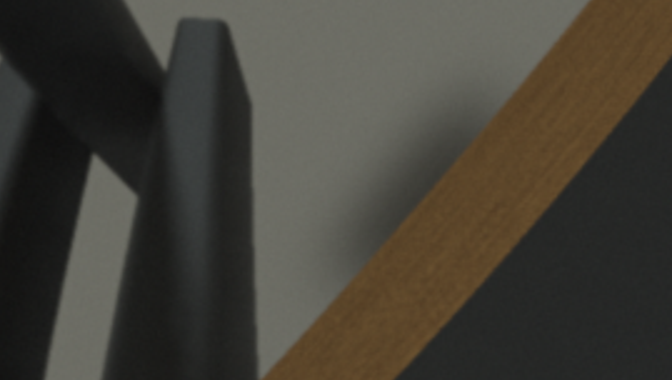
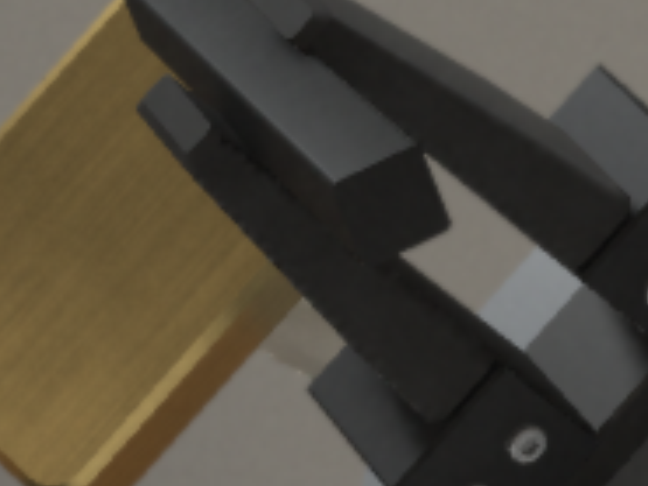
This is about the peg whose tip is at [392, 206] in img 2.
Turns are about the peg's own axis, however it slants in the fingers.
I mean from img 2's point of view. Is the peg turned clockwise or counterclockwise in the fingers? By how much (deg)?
clockwise, 26 degrees
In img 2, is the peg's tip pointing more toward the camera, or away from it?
toward
